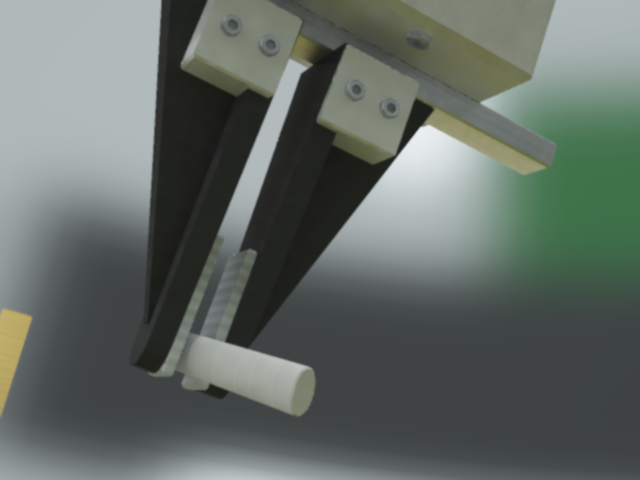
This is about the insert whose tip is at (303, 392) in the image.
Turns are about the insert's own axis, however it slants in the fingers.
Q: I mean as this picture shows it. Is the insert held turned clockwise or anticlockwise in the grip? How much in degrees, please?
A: 8° anticlockwise
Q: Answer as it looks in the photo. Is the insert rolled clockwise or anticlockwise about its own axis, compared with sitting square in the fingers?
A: Anticlockwise
